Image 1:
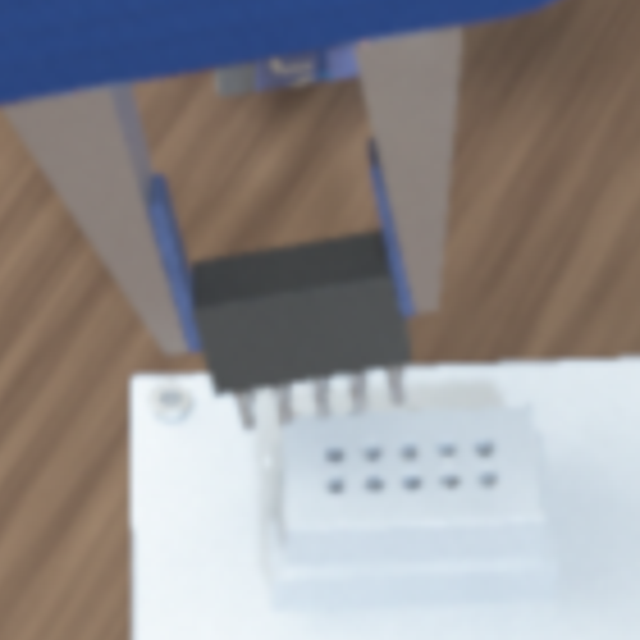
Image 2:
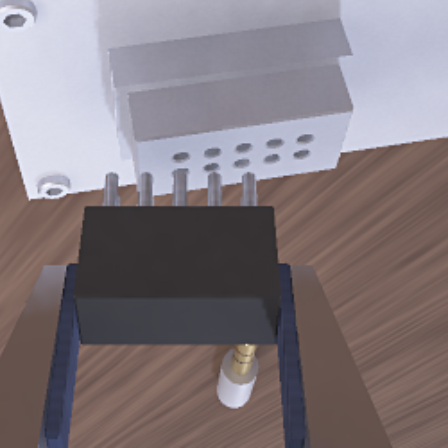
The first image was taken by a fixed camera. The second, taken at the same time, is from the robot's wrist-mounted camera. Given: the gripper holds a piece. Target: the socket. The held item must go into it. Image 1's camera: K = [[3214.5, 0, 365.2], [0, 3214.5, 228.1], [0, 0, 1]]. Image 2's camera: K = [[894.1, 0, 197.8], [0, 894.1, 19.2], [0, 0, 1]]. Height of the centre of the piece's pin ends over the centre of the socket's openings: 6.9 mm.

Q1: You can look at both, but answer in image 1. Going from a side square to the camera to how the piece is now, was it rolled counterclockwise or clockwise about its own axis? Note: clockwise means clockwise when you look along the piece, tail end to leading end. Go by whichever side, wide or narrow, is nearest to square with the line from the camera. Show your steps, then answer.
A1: Across its leading end, its midline runs from (242, 415) to (405, 388)
Square to the camera, that would run from (243, 422) to (404, 382)
So it's rolled about 7° clockwise
Answer: Clockwise

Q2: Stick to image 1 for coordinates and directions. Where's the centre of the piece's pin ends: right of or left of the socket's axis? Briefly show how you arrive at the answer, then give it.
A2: Leading end at (323, 402), socket at (410, 465)
Gap along the axis ≈ 6.9 mm
Pushed straight in, it lands at (324, 433)
Its miss has a component of 86.8 px left
Scale that way ≈ 7.41 px/mm
Offset = 86.8 / 7.41 = 11.7 mm
Answer: Left

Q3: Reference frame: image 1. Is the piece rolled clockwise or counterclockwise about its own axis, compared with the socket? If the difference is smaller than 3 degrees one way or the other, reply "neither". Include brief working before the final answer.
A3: Across its leading end, its midline runs from (242, 415) to (405, 388)
Matched to the socket, that would run from (242, 415) to (405, 388)
So it's rolled about 0°
Answer: neither

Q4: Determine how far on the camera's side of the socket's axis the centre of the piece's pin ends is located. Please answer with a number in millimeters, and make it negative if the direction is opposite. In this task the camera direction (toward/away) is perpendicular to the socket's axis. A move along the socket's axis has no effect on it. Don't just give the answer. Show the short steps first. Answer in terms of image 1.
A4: Image 1: leading end at (323, 402), socket at (410, 465)
Image 2: leading end at (180, 188), socket at (242, 156)
Let g be the gap along the axis, d the offset away from image 1's camera, and s the offset to the right in image 1
s ≈ -11.7 mm
In image 1 it looks 8.1 mm out along the axis: 0.59 g + 0.8 d + 0.02 s = 8.1
In image 2 it looks 2.5 mm out along the axis: 0.89 g - 0.45 d + 0.11 s = 2.5
Solving: g = 6.9 mm, d = 5.3 mm
Answer: -5.3

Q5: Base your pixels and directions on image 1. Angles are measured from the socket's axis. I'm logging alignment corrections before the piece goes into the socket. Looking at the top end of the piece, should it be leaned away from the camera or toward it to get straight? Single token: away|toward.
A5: toward

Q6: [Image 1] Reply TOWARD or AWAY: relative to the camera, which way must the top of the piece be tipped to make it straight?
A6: TOWARD

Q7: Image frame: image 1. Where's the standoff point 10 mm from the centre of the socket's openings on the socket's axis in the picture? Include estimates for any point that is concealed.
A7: (411, 420)

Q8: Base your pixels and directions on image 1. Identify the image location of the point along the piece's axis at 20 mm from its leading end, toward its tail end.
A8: (295, 284)

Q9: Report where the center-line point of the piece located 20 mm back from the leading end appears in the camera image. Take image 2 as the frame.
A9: (178, 304)

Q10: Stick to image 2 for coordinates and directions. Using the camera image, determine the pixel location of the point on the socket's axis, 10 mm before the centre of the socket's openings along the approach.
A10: (255, 212)

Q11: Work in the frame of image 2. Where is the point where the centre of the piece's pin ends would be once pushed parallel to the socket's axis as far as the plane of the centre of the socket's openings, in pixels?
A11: (173, 148)
